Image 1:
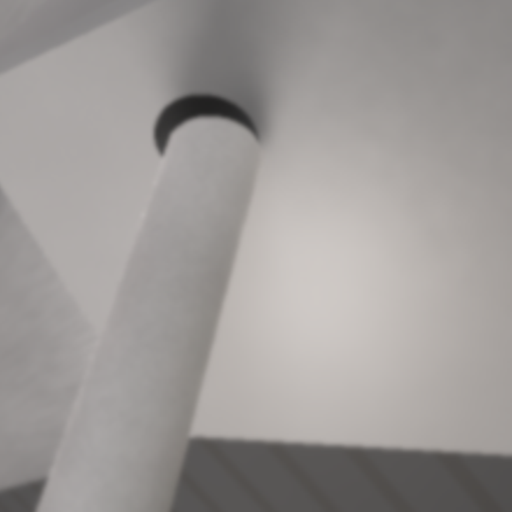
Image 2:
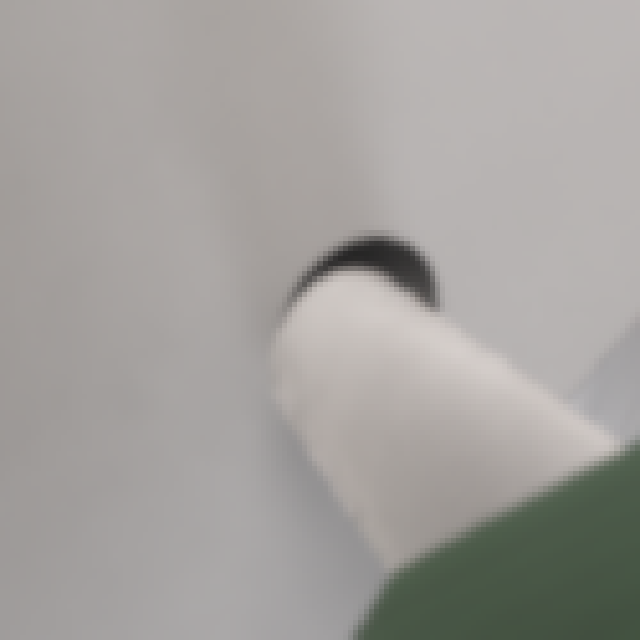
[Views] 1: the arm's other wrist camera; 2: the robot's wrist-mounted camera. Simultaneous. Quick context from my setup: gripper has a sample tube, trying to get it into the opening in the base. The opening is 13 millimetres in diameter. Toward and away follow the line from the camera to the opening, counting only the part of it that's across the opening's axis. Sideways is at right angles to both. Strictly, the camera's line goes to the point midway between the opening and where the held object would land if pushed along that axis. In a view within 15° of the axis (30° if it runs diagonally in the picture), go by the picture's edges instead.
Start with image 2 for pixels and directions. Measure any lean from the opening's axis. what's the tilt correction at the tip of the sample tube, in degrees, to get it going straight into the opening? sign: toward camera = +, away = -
+16.8°
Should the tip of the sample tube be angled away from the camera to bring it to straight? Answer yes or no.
no
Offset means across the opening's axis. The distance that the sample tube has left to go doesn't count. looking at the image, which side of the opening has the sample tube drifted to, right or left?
left
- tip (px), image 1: (216, 144)
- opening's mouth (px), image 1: (203, 139)
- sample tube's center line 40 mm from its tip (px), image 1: (119, 455)
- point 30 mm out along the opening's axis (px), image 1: (128, 297)
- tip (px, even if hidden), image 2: (343, 352)
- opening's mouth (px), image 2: (360, 324)
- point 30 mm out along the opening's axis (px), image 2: (499, 581)
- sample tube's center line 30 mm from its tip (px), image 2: (446, 457)
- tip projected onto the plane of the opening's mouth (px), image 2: (337, 340)
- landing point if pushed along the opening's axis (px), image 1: (219, 138)
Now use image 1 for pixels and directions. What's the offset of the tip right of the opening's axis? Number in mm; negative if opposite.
+1.7
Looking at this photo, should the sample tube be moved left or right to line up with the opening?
It should be moved left.
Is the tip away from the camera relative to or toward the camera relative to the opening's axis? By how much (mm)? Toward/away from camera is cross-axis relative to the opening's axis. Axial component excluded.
toward, 1.0 mm
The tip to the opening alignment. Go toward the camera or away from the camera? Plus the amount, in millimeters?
away, 1.0 mm
